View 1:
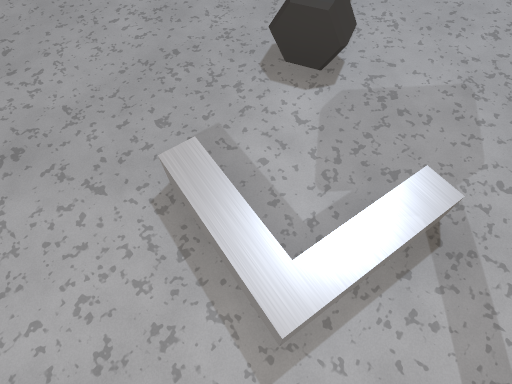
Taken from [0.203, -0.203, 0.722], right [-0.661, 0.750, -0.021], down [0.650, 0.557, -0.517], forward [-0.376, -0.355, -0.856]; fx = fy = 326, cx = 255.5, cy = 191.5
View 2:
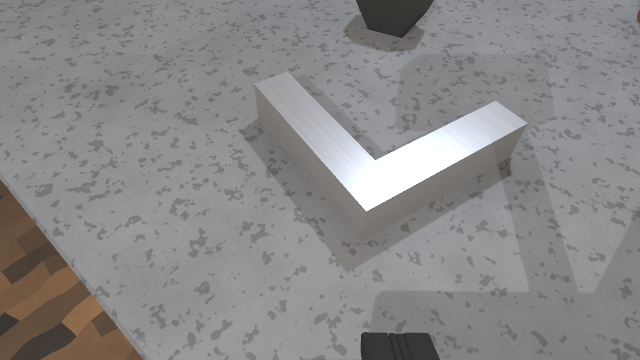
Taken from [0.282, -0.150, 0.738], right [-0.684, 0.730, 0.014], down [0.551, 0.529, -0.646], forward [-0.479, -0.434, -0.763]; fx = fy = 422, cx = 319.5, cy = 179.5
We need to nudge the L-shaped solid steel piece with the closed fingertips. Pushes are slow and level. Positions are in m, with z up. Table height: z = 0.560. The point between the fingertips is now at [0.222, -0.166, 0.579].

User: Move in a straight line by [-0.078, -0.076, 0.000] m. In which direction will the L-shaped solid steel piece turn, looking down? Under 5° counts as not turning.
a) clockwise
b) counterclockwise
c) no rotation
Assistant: a
